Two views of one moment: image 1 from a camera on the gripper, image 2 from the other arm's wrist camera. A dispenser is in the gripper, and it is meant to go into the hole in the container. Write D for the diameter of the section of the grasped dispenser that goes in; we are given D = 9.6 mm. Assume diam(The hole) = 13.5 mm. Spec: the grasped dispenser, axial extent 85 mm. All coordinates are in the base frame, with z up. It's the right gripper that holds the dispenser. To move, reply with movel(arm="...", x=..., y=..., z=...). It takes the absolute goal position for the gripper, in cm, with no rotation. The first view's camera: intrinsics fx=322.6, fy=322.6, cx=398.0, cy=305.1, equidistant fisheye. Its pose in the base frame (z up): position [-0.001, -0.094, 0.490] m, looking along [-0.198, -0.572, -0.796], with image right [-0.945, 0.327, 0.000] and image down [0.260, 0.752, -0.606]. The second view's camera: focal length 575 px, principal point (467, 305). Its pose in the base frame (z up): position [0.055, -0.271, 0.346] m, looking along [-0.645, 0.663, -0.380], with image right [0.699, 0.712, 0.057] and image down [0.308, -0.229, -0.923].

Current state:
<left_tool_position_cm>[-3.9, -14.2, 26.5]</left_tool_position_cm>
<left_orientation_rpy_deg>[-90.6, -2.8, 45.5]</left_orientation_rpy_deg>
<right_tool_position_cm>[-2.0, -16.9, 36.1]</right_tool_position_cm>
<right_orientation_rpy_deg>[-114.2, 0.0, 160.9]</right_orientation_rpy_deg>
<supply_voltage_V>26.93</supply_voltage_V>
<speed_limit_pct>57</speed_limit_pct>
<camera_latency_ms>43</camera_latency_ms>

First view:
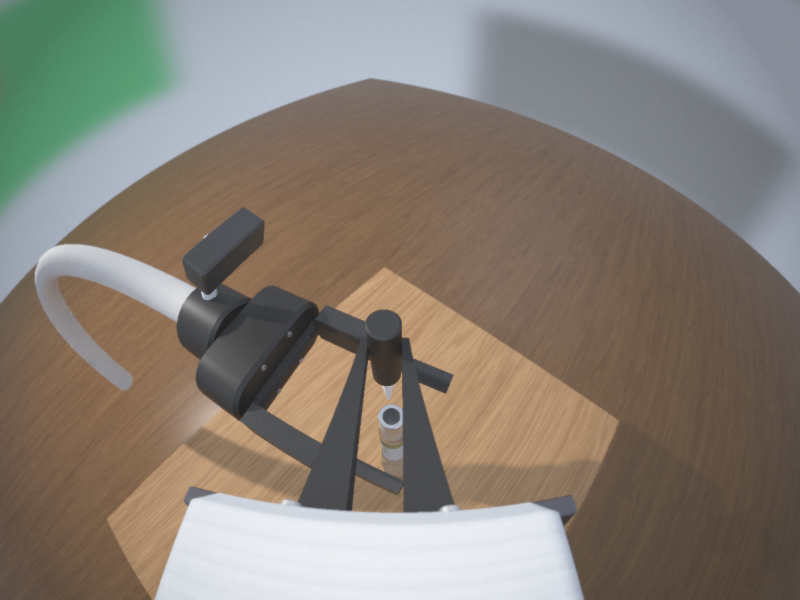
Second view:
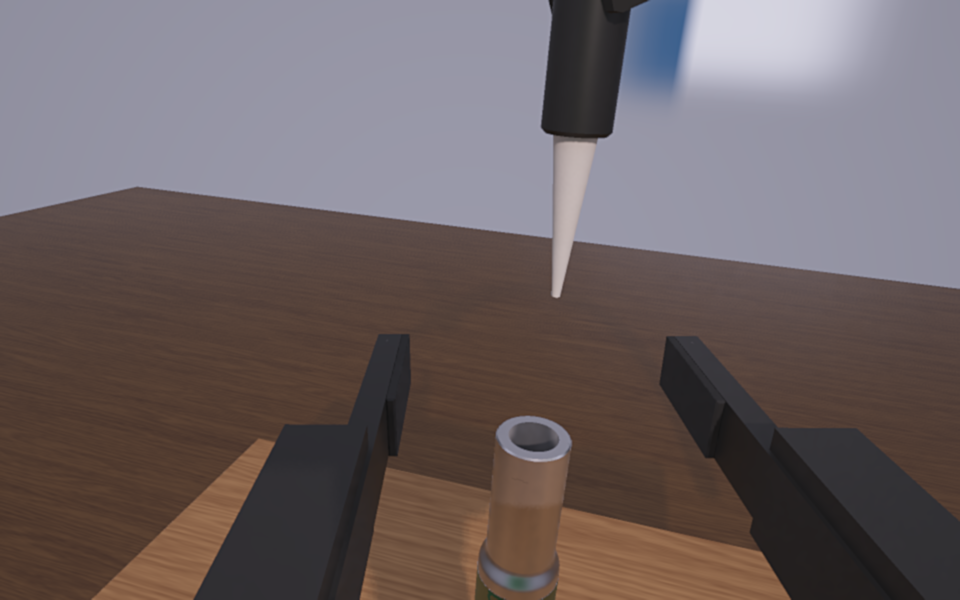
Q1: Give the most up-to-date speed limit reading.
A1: 57%

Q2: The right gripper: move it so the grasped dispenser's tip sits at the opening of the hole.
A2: movel(arm="right", x=-2.1, y=-16.9, z=32.1)
